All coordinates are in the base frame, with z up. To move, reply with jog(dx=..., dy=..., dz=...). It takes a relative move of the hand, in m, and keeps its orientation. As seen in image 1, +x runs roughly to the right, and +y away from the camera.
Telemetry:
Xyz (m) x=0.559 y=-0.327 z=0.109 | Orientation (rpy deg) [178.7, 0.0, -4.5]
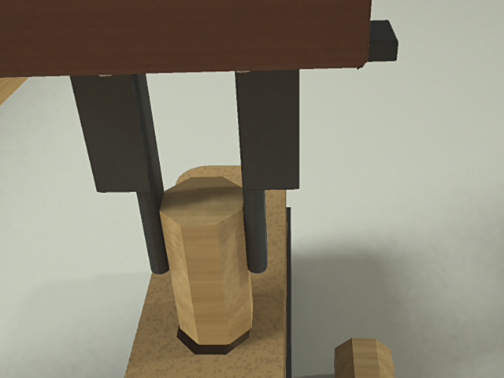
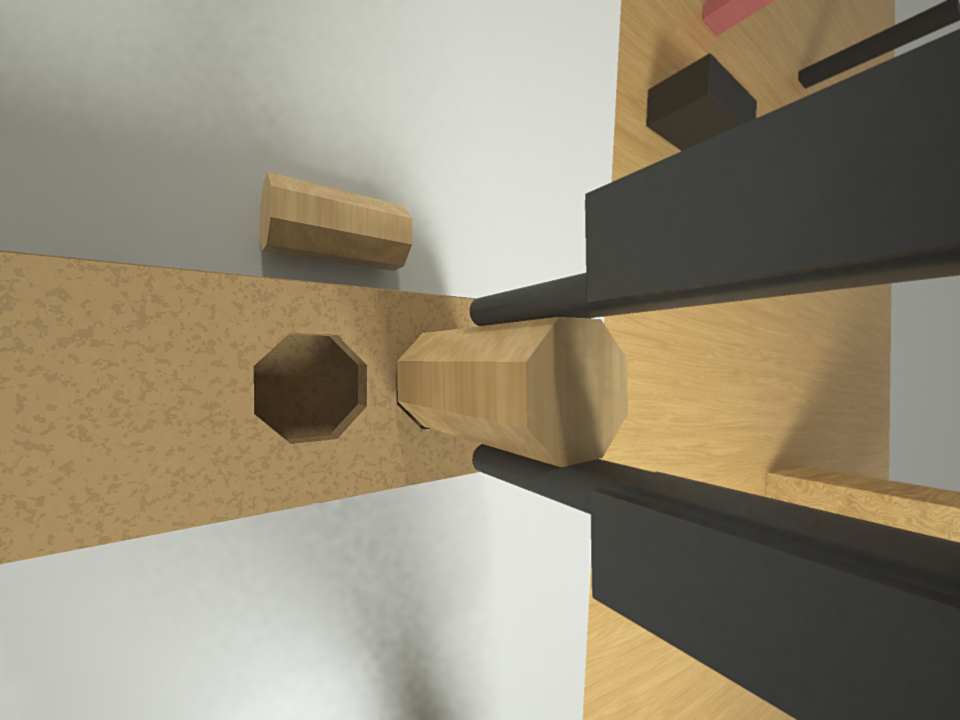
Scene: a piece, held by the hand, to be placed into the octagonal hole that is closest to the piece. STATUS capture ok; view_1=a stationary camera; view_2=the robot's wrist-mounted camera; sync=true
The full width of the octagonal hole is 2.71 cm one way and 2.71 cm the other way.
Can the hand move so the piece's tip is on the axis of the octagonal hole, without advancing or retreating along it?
jog(dx=-0.001, dy=-0.001, dz=0.000)

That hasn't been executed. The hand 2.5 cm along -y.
jog(dx=0.000, dy=-0.025, dz=0.000)
